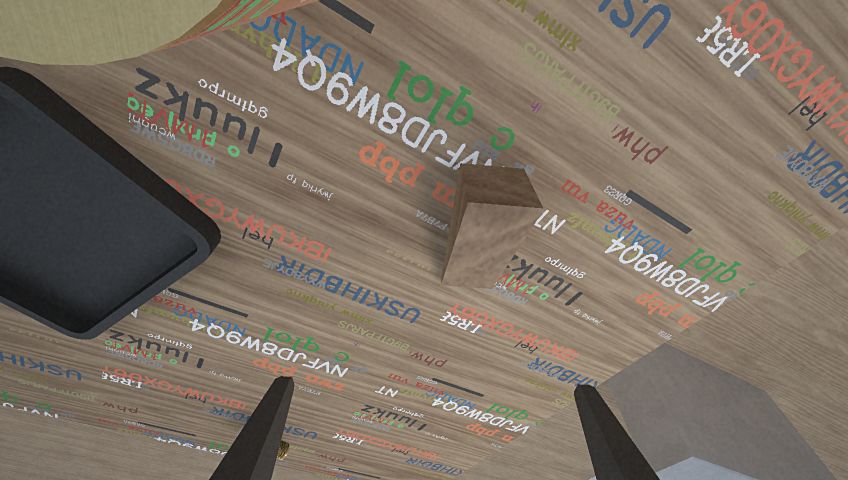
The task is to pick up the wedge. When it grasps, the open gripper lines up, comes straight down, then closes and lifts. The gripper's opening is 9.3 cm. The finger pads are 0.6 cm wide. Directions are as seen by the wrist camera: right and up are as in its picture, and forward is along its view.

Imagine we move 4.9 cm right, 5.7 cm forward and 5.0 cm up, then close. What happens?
It's held firmly, and lifts cleanly.

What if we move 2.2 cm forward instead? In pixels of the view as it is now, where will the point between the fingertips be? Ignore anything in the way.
(434, 362)

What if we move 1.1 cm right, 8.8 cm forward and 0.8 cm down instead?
(450, 337)

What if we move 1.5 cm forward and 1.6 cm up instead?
(434, 323)

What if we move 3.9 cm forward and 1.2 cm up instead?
(433, 320)
